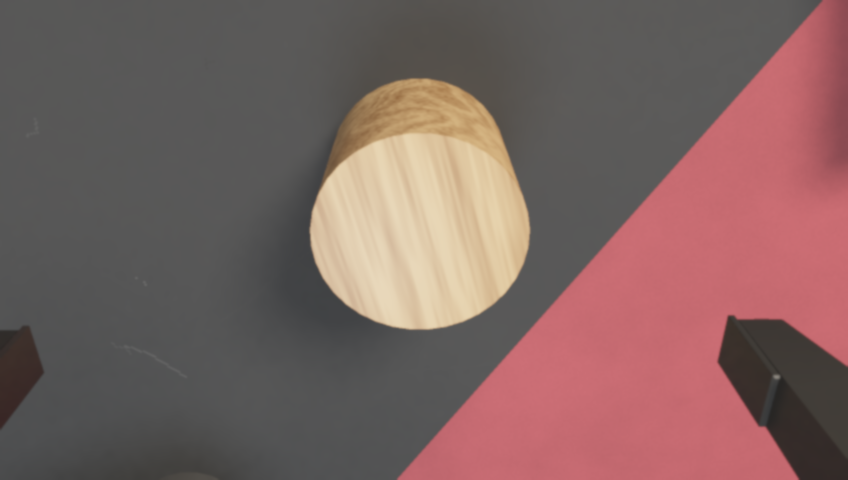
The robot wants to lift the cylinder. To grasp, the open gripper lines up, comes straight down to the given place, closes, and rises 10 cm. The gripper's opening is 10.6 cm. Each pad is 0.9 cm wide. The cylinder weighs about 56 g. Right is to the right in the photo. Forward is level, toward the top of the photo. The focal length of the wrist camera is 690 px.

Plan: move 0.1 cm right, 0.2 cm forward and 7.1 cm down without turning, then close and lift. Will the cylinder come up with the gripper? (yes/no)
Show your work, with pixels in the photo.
Open fingertips: (181, 169) and (612, 163)
Their height above the table: 2.9 cm
Way in: clear.
The fingers overlap it by 1.8 cm from their tips.
Width at the pads: 4.8 cm
Once gripped, the pads press on it about 20° from head-on.
Weight: about 56 g
Center of mass: (419, 197), 1.1 cm horizontally from the middle of where it's gripped
The pads can hold that.
Answer: yes

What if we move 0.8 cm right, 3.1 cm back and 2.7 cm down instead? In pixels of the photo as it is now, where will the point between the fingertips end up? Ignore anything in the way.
(428, 390)

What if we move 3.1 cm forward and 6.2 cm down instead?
(389, 56)

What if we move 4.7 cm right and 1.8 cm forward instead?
(700, 241)

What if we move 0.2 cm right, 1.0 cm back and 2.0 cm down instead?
(399, 324)

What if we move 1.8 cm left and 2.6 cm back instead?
(281, 470)

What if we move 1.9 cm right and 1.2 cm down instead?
(492, 302)
